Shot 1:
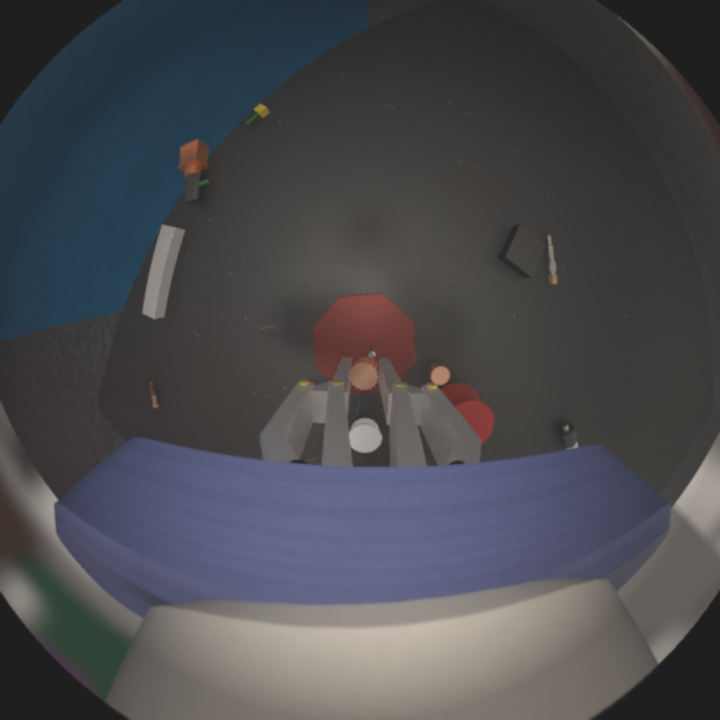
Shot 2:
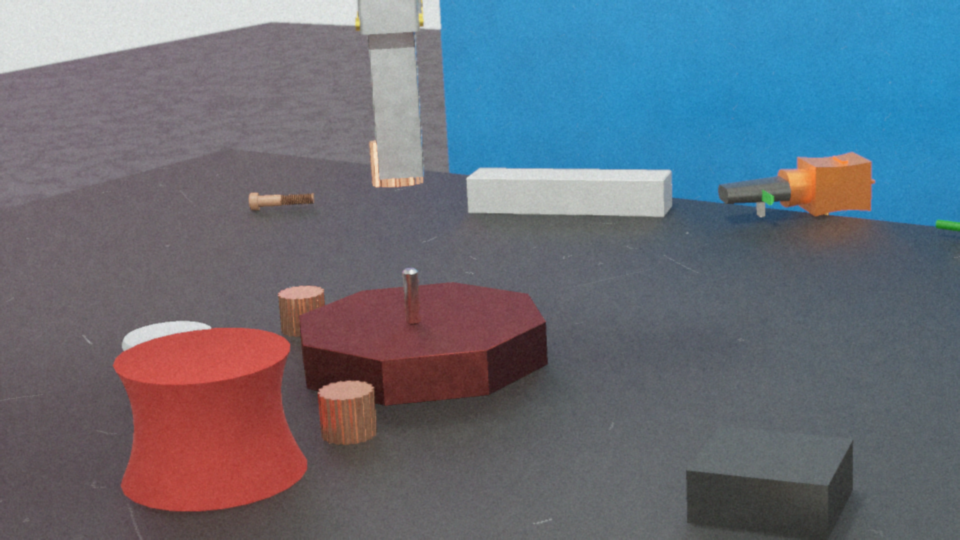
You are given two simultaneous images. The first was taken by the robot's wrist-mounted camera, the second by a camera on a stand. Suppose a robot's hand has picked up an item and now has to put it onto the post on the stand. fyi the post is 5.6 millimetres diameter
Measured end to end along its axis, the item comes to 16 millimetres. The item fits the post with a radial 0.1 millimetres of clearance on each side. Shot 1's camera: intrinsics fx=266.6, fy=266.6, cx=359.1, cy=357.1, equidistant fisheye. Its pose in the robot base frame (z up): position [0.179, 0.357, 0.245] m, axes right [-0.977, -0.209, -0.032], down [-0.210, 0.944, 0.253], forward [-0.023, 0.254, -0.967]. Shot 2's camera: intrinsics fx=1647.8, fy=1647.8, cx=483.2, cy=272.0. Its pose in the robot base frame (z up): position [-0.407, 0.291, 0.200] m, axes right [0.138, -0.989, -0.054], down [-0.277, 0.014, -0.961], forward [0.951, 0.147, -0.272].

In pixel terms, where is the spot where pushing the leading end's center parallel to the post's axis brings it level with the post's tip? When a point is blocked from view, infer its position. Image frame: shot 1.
(366, 357)
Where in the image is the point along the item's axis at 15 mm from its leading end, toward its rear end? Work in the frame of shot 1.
(363, 376)
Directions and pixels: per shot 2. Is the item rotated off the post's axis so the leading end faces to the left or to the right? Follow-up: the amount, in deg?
0°
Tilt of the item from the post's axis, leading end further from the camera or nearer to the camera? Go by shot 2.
Nearer
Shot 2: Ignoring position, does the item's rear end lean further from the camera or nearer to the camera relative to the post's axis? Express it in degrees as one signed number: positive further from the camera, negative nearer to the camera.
6
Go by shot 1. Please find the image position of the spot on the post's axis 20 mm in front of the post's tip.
(372, 361)
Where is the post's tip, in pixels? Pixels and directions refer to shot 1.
(371, 355)
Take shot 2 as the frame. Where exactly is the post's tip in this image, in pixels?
(409, 269)
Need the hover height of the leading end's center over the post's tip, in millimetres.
31.4 mm
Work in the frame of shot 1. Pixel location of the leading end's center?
(366, 369)
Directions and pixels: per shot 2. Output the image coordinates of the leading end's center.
(397, 183)
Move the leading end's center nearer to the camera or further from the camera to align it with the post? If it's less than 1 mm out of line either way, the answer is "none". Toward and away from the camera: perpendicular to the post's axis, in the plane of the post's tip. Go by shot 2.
Nearer
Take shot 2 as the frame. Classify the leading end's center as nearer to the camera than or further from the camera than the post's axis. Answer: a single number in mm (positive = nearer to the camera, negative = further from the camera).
-4.1
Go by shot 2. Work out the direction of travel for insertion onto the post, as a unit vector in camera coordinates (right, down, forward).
[0.05, 0.96, 0.27]
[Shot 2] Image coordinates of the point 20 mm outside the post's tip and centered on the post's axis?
(406, 216)
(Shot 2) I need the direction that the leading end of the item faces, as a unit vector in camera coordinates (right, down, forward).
[0.06, 0.98, 0.17]
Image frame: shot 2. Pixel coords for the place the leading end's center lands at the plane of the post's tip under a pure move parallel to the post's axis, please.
(403, 266)
